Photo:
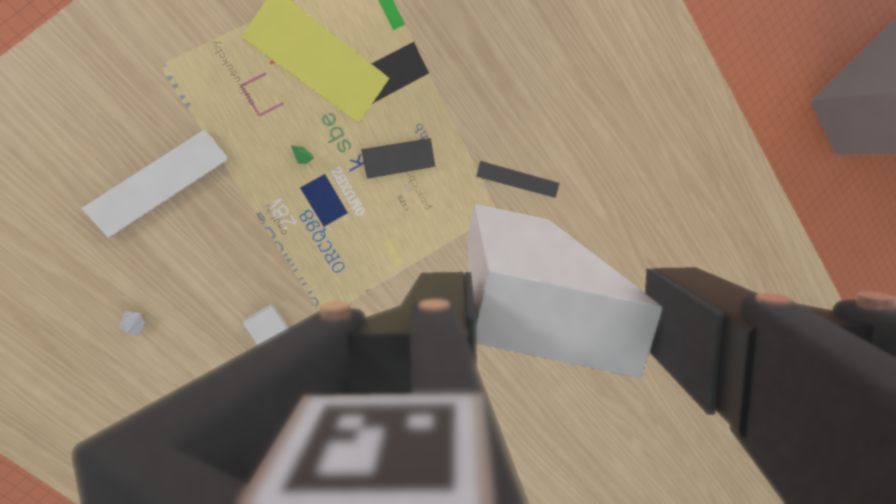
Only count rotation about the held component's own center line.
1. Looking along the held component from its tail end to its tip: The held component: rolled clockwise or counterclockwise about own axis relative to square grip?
clockwise

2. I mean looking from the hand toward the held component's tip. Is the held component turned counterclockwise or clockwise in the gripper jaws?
clockwise

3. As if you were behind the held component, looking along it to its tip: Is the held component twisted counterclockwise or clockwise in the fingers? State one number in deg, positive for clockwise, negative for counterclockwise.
+13.3

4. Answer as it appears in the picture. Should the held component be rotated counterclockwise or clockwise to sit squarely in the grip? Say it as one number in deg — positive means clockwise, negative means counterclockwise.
-13.3
